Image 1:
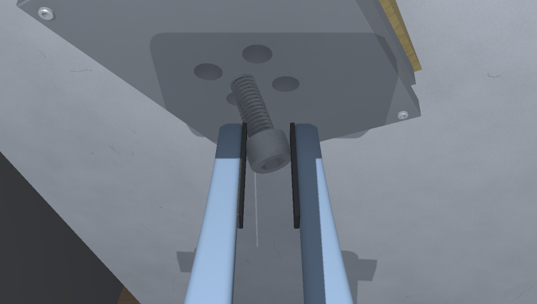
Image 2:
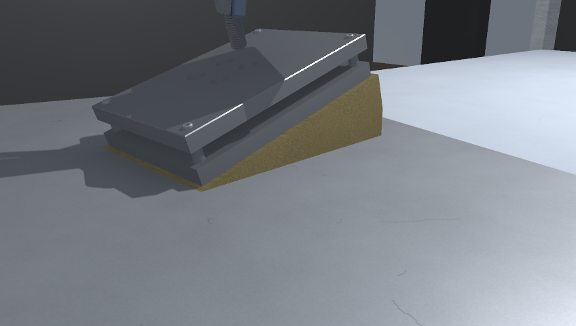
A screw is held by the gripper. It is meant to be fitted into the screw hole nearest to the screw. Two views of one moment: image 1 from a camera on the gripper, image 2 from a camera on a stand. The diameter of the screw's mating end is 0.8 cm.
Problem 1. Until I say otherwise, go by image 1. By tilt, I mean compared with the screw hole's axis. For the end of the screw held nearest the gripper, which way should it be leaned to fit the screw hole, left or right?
left
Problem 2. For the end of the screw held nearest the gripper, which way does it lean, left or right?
right
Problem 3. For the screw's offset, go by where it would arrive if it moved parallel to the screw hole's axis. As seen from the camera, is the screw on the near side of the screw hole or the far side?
far
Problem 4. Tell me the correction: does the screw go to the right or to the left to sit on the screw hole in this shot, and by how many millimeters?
To the right, 4 millimeters
